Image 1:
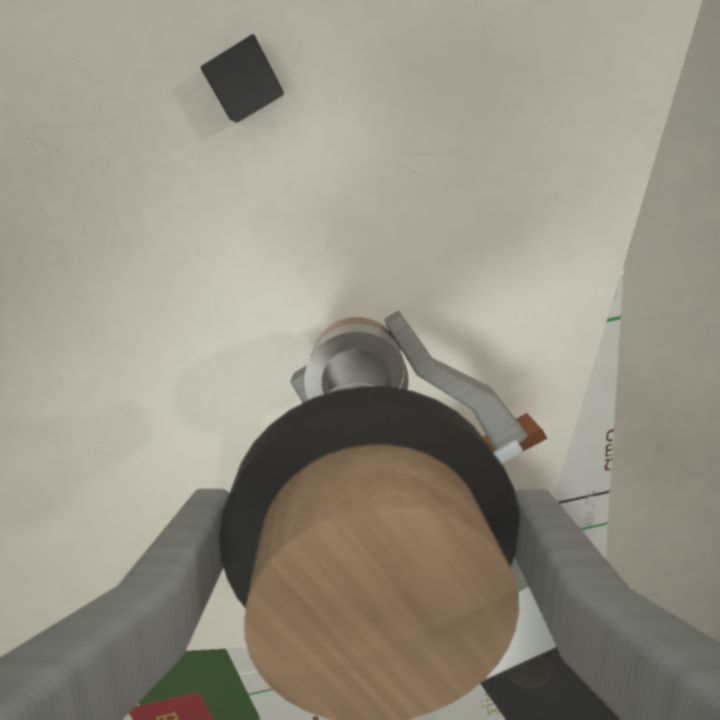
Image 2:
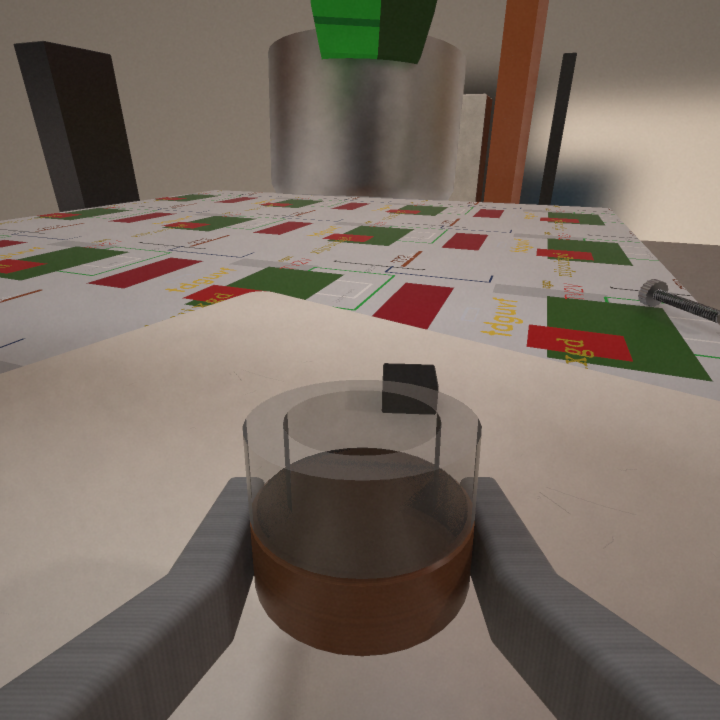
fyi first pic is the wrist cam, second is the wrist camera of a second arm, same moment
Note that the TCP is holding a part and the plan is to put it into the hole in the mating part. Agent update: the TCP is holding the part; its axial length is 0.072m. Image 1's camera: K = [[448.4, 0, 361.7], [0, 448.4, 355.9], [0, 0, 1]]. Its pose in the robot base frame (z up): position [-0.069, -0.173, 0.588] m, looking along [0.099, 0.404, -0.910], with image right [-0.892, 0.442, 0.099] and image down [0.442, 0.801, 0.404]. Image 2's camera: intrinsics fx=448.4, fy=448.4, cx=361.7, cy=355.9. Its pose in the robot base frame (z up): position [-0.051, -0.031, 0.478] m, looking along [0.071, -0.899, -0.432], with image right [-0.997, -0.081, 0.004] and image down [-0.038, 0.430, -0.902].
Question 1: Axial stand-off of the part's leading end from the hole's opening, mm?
36.1 mm
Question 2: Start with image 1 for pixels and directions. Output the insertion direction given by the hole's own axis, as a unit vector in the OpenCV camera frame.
[-0.01, -0.27, 0.96]
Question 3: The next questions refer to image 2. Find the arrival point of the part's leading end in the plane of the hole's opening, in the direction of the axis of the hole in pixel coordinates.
(362, 417)
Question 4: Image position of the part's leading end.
(362, 197)
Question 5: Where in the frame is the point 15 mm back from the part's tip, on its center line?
(366, 83)
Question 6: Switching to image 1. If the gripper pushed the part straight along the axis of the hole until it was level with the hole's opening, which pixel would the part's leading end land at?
(356, 382)
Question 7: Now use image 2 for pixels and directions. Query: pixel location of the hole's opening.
(362, 417)
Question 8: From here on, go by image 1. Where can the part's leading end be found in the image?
(356, 421)
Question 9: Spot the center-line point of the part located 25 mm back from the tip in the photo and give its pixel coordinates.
(362, 464)
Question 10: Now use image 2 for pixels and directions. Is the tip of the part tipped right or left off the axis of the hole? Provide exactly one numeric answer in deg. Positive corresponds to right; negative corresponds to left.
-2
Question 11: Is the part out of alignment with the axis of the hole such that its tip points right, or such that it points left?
Left
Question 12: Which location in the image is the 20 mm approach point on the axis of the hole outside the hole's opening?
(362, 302)
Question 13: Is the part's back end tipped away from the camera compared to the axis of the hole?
No
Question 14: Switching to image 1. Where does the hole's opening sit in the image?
(356, 382)
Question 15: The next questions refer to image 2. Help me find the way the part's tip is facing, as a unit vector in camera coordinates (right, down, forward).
[-0.04, 0.94, 0.33]
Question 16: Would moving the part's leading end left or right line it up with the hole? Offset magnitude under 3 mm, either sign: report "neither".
neither
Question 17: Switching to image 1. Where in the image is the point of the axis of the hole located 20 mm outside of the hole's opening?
(356, 402)
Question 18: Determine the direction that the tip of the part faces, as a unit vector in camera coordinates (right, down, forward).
[-0.07, -0.30, 0.95]
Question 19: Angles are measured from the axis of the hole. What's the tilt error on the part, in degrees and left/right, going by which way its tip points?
4° left
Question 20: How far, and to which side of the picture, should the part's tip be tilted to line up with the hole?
4° to the right
